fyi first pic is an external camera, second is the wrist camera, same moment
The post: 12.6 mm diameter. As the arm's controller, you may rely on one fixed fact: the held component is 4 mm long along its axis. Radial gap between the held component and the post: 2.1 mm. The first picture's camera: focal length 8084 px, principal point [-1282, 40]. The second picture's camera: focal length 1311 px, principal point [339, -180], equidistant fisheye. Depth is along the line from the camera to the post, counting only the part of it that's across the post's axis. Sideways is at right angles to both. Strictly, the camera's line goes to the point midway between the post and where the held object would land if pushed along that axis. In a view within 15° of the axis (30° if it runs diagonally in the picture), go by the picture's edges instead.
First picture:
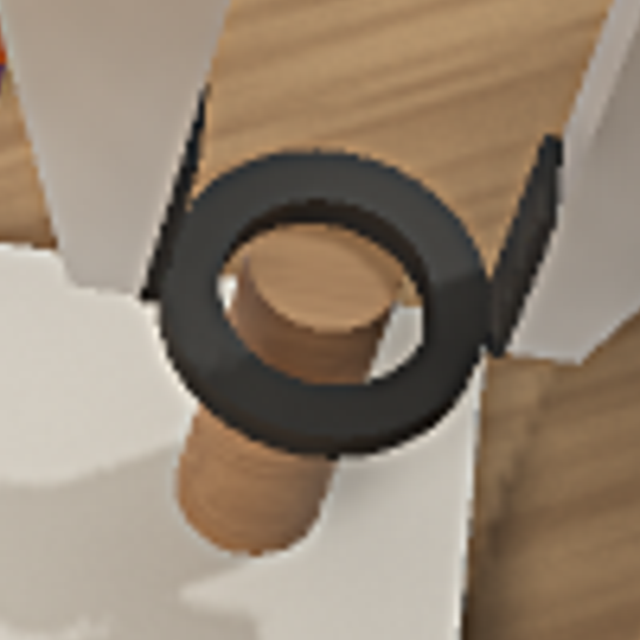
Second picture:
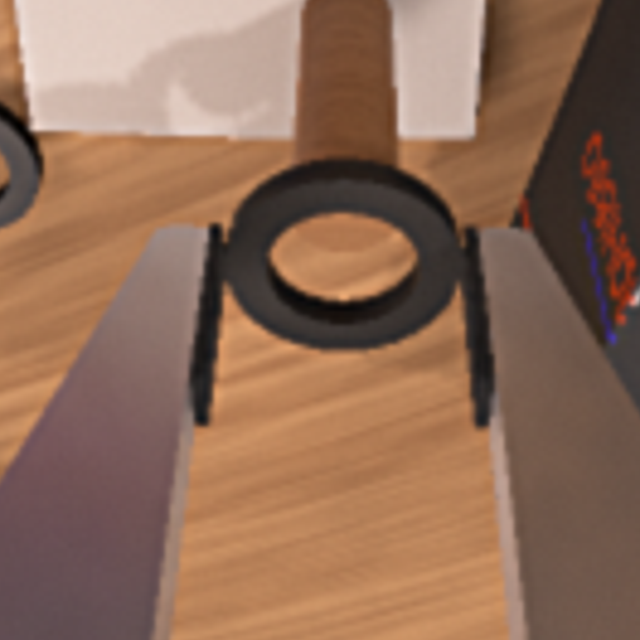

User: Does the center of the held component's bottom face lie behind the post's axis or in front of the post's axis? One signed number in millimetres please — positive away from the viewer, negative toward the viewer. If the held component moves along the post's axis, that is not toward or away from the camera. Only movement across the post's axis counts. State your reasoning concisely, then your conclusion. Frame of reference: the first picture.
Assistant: The first picture: leading end at [318, 316], post at [326, 261]
The second picture: leading end at [343, 246], post at [345, 211]
Let g be the gap along the axis, d the offset away from the first picture's camera, and s the offset to the right in the first picture
s ≈ 0.8 mm
In the first picture it looks -4.4 mm out along the axis: 0.5 g + 0.87 d = -4.4
In the second picture it looks 4.1 mm out along the axis: 0.64 g - 0.75 d + 0.15 s = 4.1
Solving: g = 0.2 mm, d = -5.2 mm
Answer: -5.2

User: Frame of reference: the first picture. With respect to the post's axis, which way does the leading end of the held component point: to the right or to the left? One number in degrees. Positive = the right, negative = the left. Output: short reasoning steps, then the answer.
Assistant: Leading end at [318, 316]
10 mm back along its center line: [338, 257]
If it were straight, that would be at [338, 257]
The difference has a component of 0.0 px to the left
At about 12.82 px/mm, that's 0.0 / 12.82 = 0.0 mm
Its back end leans asin(0.0 / 10) = 0° that way
Answer: 0
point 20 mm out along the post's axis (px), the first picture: [367, 141]
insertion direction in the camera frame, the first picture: [0.01, 0.50, 0.87]
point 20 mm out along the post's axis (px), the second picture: [344, 339]
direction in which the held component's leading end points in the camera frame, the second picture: [0.01, -0.39, 0.92]
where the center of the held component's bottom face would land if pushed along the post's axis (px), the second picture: [343, 245]
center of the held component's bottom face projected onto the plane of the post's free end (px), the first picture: [318, 316]
